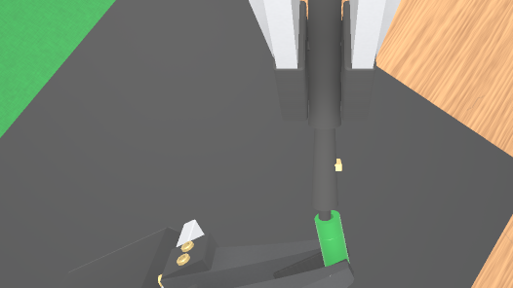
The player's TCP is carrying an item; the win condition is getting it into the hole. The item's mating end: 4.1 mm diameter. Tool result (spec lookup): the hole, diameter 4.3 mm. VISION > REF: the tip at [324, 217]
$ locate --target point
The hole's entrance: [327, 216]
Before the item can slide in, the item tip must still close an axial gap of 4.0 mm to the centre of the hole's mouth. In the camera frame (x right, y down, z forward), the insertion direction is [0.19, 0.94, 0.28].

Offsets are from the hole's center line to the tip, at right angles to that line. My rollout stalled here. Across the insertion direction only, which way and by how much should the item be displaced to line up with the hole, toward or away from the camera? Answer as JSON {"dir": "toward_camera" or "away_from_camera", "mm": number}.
{"dir": "away_from_camera", "mm": 7.0}

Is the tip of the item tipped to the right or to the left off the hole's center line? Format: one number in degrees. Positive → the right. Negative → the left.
-11

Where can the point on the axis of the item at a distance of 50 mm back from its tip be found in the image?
[324, 62]

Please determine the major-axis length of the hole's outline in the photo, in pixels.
13 px

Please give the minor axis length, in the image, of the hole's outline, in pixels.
7 px

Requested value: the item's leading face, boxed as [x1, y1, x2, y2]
[318, 214, 331, 221]

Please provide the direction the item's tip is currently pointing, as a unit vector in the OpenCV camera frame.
[0.00, 0.96, 0.27]

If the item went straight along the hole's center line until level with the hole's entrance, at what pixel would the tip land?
[327, 228]

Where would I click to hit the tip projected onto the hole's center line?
[324, 206]

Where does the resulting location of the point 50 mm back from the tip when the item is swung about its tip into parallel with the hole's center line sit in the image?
[292, 66]
